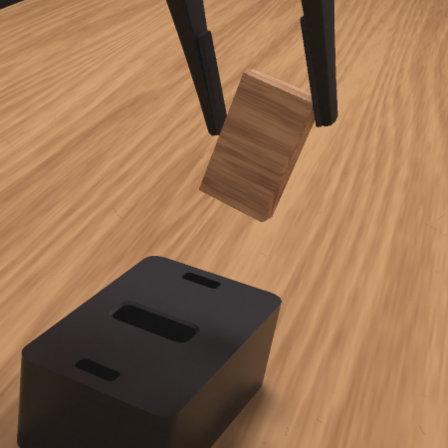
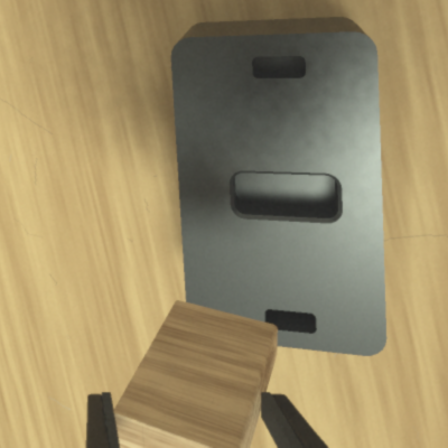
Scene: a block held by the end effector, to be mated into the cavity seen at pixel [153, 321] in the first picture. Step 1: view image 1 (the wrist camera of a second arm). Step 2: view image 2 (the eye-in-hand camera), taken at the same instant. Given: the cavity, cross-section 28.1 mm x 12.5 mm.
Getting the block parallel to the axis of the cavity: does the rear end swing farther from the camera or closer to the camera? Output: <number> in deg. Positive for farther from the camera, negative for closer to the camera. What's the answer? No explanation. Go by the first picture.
0

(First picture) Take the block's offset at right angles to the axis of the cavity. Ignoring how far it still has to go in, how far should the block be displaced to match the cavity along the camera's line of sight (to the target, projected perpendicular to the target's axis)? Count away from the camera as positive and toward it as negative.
-9.8 mm

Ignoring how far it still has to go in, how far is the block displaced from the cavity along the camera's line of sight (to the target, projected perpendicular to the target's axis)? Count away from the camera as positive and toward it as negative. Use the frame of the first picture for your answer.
+9.8 mm

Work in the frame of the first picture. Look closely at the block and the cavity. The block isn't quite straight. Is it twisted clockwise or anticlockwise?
clockwise

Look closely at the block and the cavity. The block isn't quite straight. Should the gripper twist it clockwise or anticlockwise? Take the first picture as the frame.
anticlockwise

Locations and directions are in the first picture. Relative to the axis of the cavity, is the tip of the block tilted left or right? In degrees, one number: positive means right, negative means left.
-11

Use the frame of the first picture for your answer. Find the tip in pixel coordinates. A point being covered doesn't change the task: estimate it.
[235, 203]

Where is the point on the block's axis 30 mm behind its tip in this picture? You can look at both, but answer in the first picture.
[271, 115]

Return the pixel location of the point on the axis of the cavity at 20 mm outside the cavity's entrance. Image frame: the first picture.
[161, 269]

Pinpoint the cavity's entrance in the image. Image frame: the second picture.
[284, 196]

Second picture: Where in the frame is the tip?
[224, 327]

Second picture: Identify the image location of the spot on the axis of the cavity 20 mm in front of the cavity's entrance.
[286, 225]

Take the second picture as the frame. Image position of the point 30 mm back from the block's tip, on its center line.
[186, 416]

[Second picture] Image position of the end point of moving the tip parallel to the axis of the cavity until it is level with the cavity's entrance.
[234, 247]

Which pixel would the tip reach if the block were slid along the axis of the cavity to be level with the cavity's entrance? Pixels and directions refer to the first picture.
[213, 316]

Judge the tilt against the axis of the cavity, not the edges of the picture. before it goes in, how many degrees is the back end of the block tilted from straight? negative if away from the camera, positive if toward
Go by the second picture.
-5°

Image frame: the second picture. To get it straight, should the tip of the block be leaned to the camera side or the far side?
Lean it 5° to the far side.
